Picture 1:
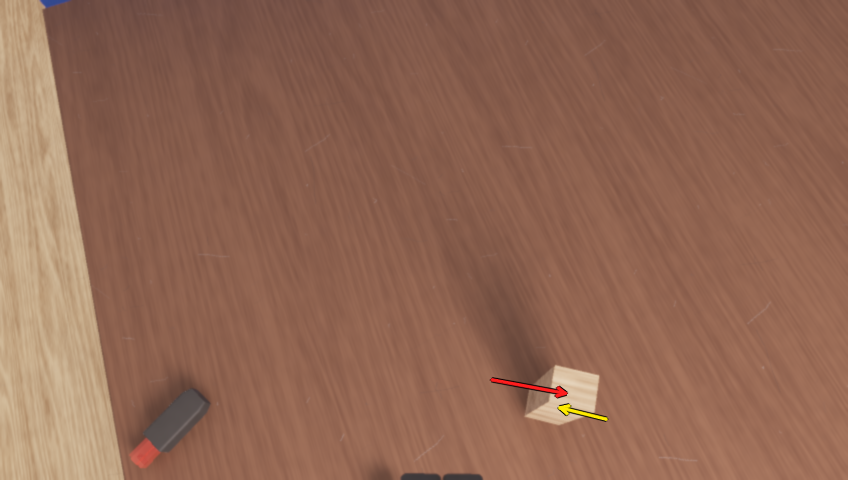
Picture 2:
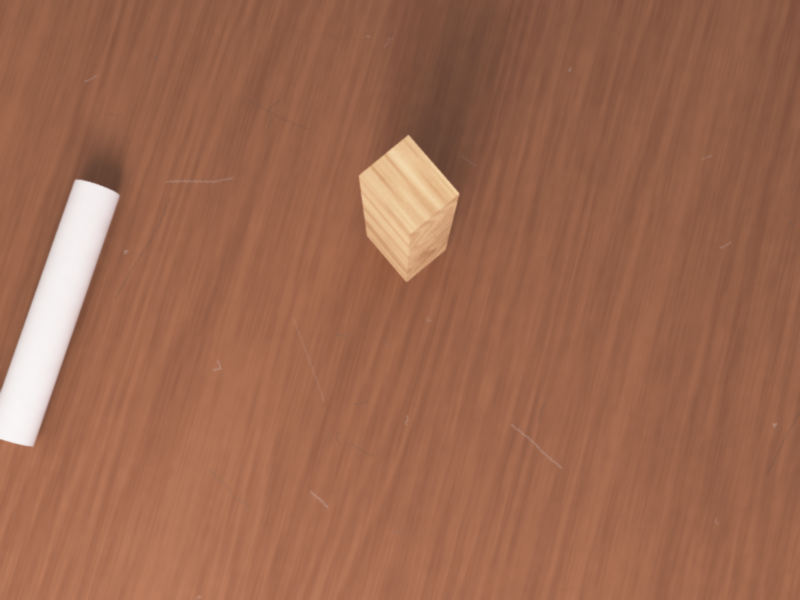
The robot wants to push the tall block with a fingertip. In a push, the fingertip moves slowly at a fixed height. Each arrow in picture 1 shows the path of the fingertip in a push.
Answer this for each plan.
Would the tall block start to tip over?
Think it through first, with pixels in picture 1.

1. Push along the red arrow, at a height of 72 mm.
Center of mass: [557, 398]
Path: [492, 379] to [565, 393]
The push is 72 mm up, and the edge of the base is 11 mm past the center of mass.
Tipping takes table friction over about 0.2, and most tables have more.
Answer: Yes.
